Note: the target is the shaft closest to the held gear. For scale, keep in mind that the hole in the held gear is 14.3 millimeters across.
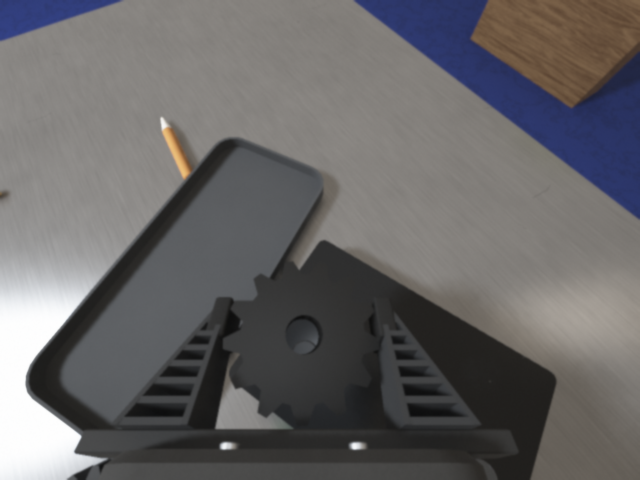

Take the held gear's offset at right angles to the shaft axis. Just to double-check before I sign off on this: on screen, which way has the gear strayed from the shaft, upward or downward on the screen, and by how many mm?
Upward, 7.3 mm
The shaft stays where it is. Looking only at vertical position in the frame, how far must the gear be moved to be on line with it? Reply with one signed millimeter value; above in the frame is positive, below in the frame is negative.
-7.3 mm
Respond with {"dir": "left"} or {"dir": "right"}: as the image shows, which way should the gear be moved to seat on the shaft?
{"dir": "right"}
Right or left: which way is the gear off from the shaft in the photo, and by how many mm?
Left, 1.1 mm
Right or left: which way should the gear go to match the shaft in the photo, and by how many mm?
Right, 1.1 mm
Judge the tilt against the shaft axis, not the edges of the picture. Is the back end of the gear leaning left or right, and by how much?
Right, 8°
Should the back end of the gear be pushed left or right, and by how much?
Left, 8°
